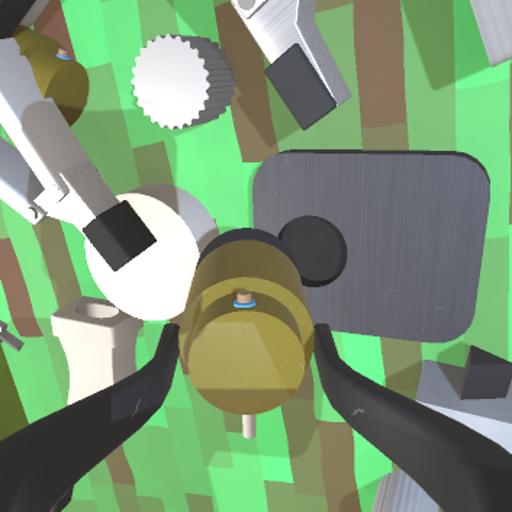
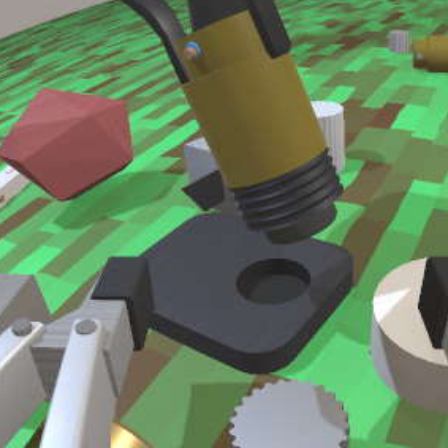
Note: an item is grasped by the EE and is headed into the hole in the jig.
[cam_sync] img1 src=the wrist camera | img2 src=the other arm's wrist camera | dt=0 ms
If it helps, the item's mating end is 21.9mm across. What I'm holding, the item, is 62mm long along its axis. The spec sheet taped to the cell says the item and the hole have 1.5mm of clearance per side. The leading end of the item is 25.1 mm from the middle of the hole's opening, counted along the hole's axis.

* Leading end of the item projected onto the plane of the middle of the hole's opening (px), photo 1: [272, 247]
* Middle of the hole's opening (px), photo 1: [310, 252]

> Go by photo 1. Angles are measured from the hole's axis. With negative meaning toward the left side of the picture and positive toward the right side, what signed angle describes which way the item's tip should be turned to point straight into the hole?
+21°

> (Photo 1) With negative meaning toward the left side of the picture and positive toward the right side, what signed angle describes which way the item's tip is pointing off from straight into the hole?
-21°
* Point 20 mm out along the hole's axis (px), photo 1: [293, 271]
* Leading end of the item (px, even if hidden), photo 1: [246, 271]
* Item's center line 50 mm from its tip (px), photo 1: [246, 340]
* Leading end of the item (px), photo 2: [302, 226]
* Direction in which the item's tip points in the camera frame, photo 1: [0.00, -0.40, 0.92]
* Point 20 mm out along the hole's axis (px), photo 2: [267, 229]
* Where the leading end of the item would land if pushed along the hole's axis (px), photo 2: [306, 293]
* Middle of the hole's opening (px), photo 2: [273, 280]
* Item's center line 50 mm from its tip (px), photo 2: [233, 65]
